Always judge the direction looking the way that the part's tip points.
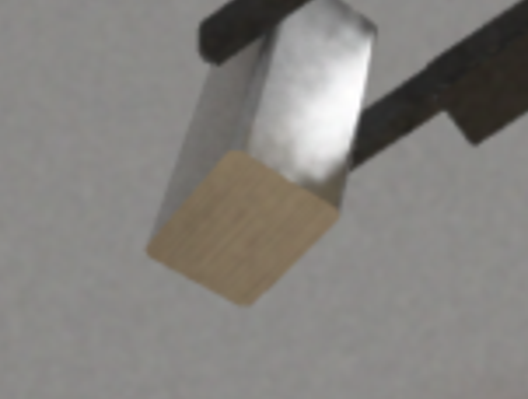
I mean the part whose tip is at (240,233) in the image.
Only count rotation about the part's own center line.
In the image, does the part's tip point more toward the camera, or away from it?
toward
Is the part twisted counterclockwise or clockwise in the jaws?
clockwise
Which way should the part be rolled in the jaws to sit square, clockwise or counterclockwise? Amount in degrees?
counterclockwise, 19 degrees
